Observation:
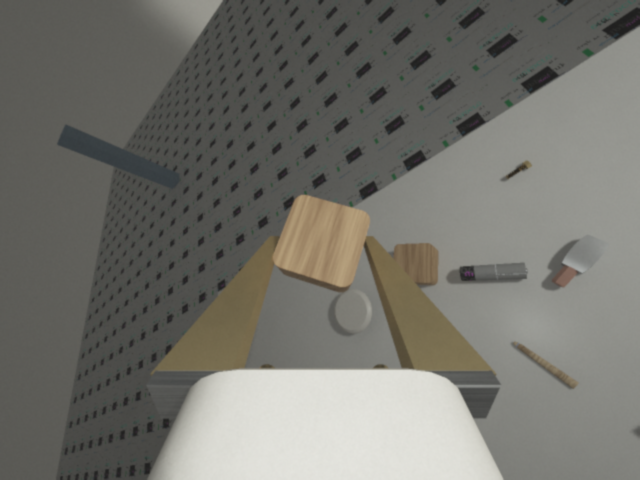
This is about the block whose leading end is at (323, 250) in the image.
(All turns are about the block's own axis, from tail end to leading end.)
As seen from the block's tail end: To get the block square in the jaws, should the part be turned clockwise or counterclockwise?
counterclockwise

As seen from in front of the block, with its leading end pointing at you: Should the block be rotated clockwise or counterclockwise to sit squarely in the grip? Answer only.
clockwise

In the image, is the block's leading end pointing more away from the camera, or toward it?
away
